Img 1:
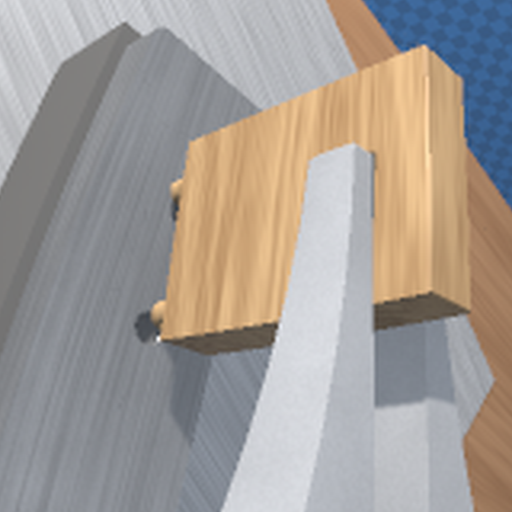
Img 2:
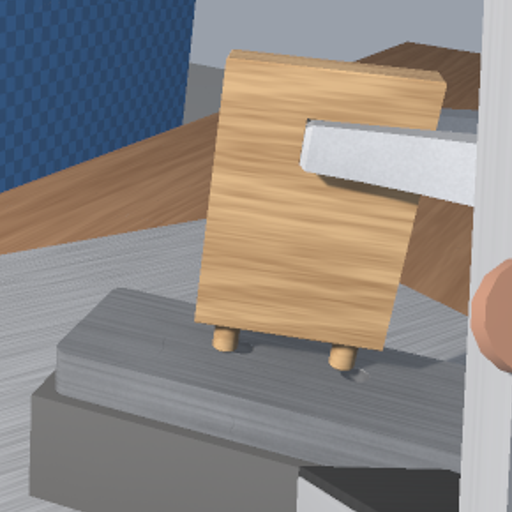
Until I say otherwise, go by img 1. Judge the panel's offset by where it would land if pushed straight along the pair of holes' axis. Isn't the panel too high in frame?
Yes
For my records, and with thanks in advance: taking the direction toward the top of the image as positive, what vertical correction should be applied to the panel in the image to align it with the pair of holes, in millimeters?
-3.0 mm
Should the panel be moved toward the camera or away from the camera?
toward the camera
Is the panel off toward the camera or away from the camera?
away from the camera
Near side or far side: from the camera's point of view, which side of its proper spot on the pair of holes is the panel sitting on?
Far side
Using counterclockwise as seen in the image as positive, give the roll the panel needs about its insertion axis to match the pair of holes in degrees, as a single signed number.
-9
